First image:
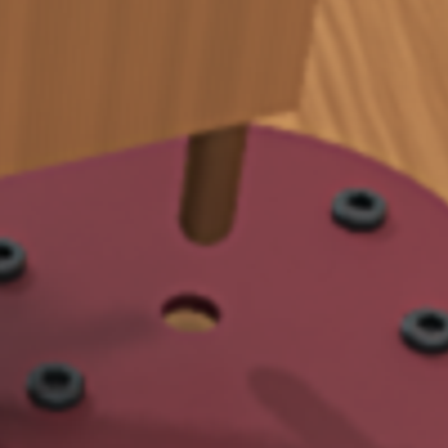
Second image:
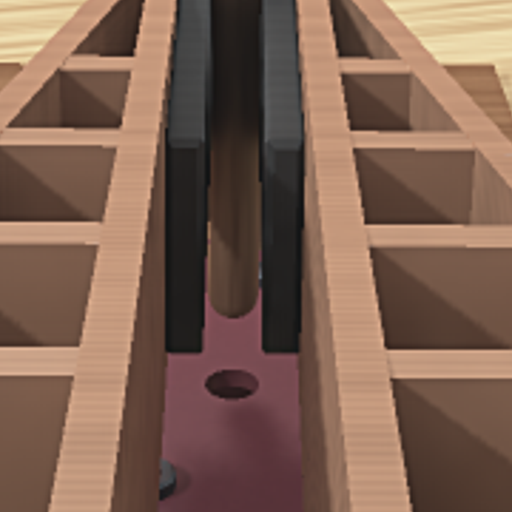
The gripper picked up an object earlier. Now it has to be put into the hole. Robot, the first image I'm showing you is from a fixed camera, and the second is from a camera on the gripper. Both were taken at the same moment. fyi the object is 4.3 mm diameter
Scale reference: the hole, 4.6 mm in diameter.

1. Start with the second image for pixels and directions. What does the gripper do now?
It's lined up and straight, so slide it straight in.
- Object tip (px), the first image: [203, 240]
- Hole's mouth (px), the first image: [191, 312]
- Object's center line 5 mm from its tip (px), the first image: [211, 184]
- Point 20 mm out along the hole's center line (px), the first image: [222, 87]
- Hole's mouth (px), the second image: [232, 384]
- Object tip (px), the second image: [233, 314]
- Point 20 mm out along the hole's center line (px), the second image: [234, 175]
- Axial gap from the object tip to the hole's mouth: 7 mm
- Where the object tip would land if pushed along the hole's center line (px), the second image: [232, 383]
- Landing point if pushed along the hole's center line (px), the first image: [192, 312]
